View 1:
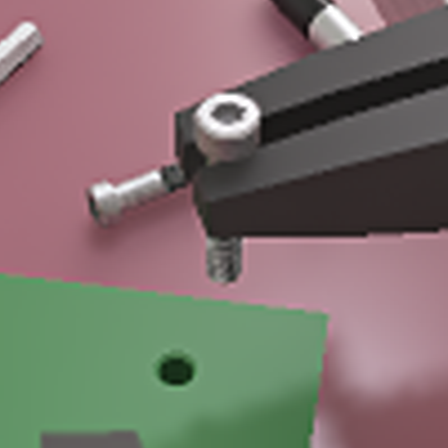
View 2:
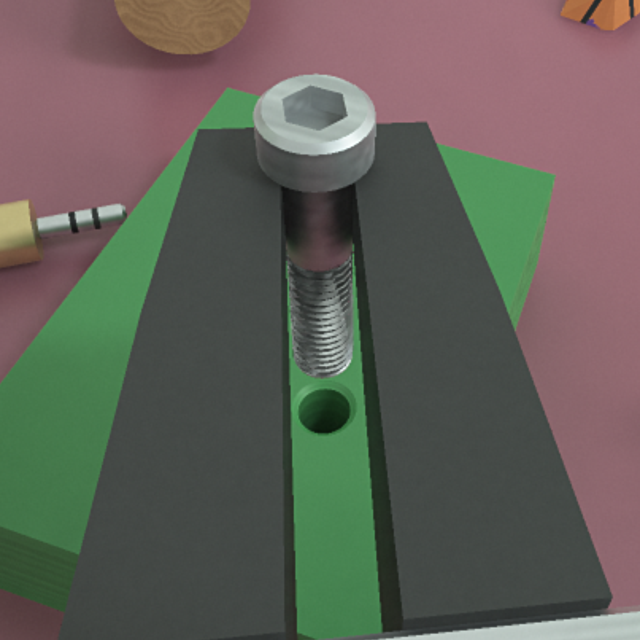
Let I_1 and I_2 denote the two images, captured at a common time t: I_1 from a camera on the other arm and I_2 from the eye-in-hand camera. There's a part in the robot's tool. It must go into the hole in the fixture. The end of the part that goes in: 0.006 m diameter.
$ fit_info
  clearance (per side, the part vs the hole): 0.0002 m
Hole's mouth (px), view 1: (176, 369)
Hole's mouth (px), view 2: (324, 407)
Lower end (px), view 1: (223, 271)
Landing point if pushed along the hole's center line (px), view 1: (221, 359)

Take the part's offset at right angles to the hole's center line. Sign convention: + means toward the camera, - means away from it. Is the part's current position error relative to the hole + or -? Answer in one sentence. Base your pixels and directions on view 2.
The error is +.

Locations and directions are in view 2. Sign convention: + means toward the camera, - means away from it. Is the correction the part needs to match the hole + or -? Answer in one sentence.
The correction is -.
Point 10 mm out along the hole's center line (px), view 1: (175, 332)
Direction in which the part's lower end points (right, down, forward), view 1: [0.01, 0.51, 0.86]
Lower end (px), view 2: (323, 355)
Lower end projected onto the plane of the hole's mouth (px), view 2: (327, 470)
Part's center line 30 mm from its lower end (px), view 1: (227, 124)

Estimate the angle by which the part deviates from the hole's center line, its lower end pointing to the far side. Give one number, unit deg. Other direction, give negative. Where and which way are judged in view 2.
0
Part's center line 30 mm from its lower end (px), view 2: (315, 127)

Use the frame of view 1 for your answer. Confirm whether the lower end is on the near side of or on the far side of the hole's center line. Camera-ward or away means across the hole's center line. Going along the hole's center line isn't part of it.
Far side
